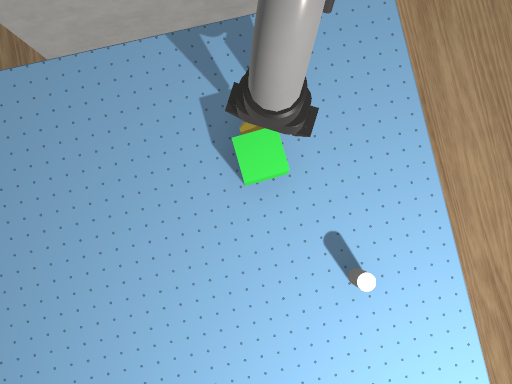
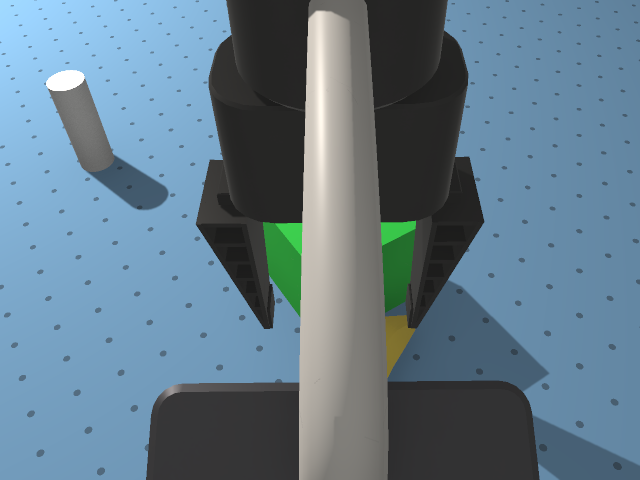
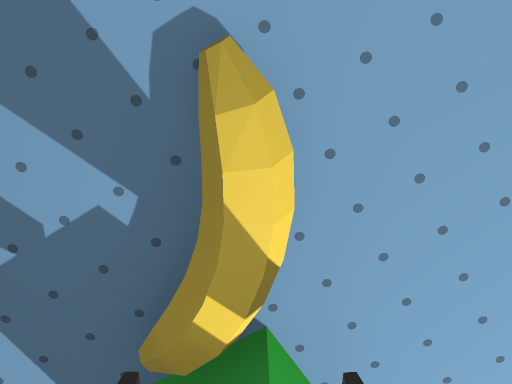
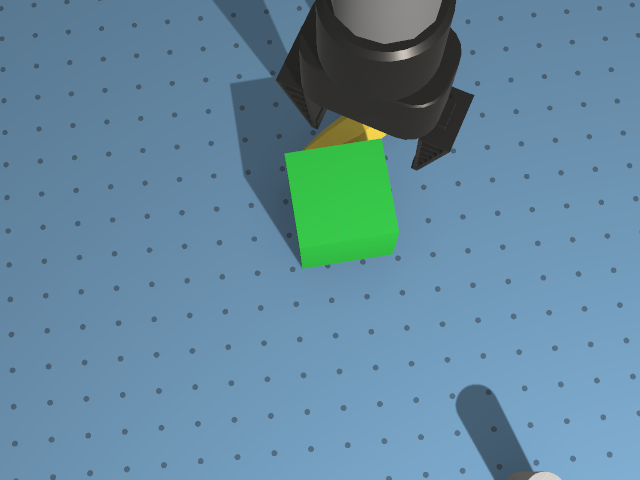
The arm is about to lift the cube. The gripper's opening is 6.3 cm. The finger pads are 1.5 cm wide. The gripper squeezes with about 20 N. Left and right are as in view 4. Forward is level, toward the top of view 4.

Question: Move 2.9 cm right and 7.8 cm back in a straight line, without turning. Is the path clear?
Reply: No.
